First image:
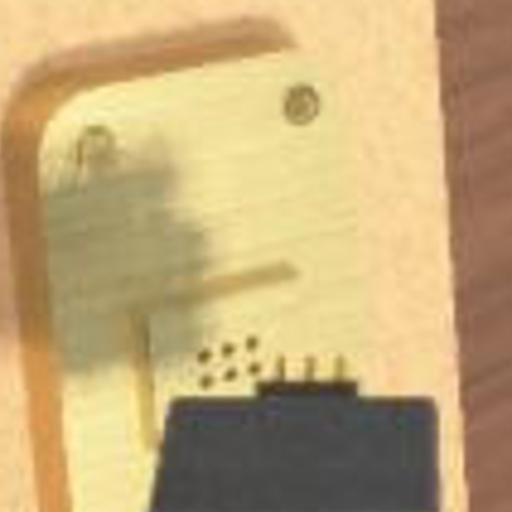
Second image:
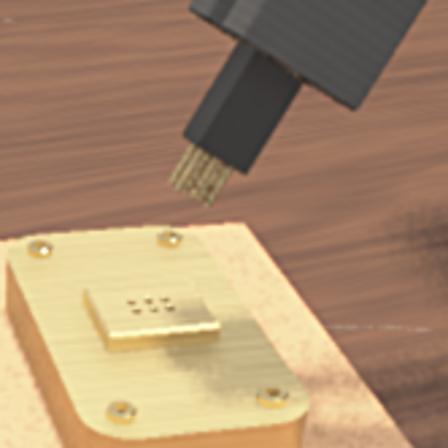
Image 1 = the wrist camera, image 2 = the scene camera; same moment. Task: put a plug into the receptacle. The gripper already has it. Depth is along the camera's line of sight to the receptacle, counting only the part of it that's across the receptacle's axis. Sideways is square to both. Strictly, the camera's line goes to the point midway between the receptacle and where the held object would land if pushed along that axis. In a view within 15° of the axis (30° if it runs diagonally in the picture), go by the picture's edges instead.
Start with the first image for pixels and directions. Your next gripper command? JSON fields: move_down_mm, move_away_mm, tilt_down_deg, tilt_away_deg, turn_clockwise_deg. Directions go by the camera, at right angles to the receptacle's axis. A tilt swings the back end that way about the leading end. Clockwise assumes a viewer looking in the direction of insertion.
{"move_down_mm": 3.0, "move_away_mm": 5.2, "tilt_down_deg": -27, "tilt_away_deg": 20, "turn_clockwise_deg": -2}
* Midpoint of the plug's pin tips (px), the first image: x=310, y=372
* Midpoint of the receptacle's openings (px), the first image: x=229, y=363
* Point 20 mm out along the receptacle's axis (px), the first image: x=334, y=427
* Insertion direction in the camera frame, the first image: [-0.52, -0.12, 0.85]
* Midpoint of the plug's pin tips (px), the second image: x=188, y=195
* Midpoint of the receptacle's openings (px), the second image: x=150, y=304
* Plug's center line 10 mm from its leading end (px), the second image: x=228, y=130
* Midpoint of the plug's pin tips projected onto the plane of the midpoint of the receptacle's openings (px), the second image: x=175, y=323
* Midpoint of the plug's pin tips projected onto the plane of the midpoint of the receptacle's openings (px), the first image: x=206, y=311
